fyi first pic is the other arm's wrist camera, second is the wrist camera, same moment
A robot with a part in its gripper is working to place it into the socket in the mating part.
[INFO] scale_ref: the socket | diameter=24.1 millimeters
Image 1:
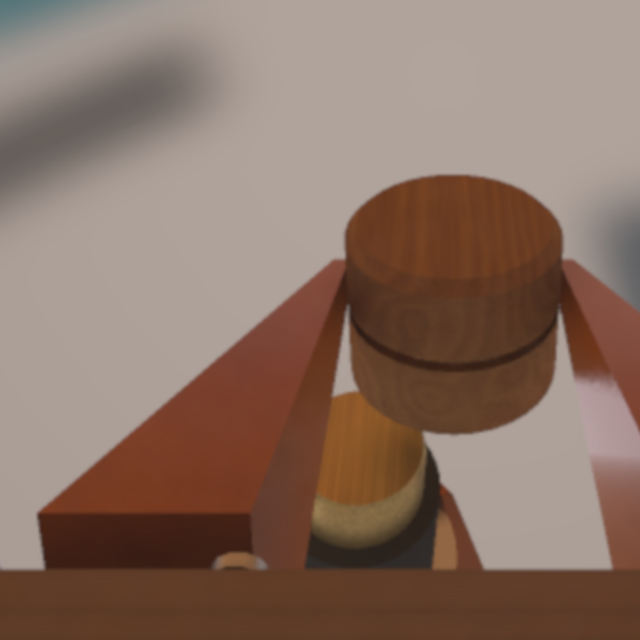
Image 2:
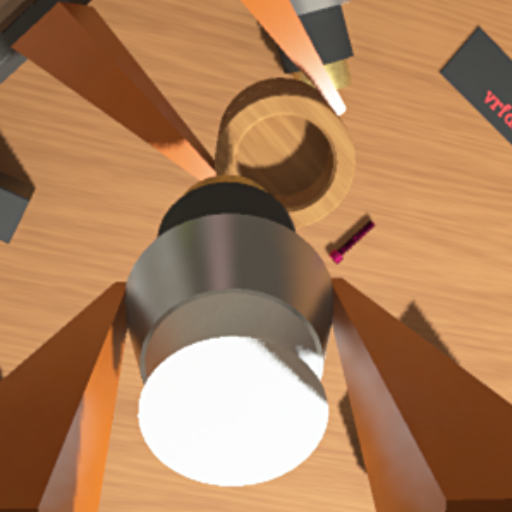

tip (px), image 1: (359, 443)
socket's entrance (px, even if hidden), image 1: (453, 357)
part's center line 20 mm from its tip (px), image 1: (358, 512)
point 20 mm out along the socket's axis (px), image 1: (452, 447)
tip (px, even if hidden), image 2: (225, 219)
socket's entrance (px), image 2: (284, 163)
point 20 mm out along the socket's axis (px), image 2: (289, 188)
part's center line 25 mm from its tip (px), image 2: (228, 282)
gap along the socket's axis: 16.4 mm
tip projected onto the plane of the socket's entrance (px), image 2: (227, 195)
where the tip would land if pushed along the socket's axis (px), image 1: (356, 368)

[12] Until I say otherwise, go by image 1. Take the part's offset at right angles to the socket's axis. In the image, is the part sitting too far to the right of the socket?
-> No

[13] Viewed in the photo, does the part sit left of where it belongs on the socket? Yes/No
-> Yes

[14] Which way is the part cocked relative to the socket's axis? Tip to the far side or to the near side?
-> near side

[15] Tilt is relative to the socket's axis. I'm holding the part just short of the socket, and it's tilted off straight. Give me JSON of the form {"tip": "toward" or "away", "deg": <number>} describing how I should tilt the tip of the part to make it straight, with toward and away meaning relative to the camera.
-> {"tip": "away", "deg": 8}

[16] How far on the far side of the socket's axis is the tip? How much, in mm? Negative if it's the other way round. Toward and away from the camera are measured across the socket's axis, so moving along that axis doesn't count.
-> -1.8

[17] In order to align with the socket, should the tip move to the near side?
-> no

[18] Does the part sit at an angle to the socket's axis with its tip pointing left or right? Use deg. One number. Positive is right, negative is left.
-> +3

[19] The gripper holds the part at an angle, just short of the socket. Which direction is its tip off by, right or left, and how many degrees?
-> Right, 3 degrees
